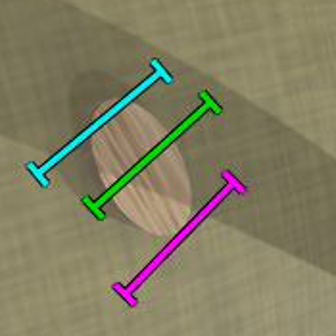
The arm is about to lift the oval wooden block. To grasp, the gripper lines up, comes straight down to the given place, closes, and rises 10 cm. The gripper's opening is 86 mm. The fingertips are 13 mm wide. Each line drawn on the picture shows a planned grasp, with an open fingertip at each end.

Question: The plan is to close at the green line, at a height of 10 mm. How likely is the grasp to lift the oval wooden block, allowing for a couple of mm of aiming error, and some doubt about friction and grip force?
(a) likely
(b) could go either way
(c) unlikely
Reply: a
